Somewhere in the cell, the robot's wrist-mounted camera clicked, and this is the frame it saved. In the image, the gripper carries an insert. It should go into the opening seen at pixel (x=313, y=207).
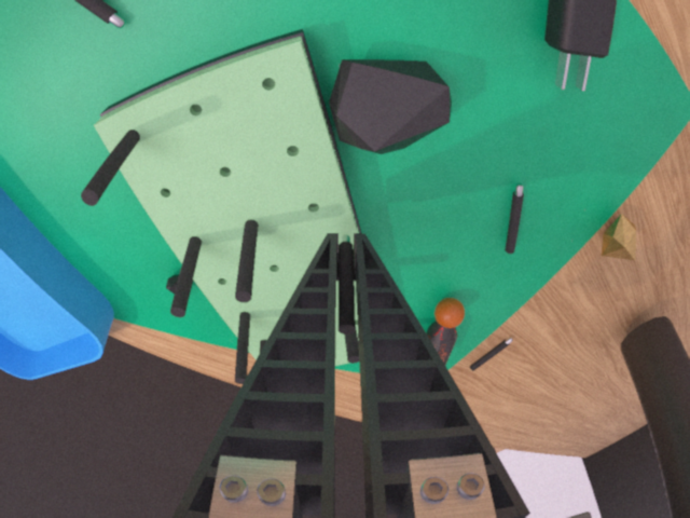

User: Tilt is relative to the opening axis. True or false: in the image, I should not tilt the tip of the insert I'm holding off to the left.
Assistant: False
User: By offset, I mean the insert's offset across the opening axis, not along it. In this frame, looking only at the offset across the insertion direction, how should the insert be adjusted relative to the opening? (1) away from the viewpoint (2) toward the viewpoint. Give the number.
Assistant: 2
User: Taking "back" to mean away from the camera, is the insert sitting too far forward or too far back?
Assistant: too far back
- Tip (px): [345, 236]
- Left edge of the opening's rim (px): [308, 208]
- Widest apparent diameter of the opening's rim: 11 px
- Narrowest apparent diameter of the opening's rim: 9 px
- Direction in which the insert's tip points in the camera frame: [-0.01, -0.71, 0.70]
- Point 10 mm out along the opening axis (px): [314, 221]
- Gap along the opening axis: 8.0 mm
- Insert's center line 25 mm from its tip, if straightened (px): [352, 276]
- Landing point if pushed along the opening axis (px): [343, 226]
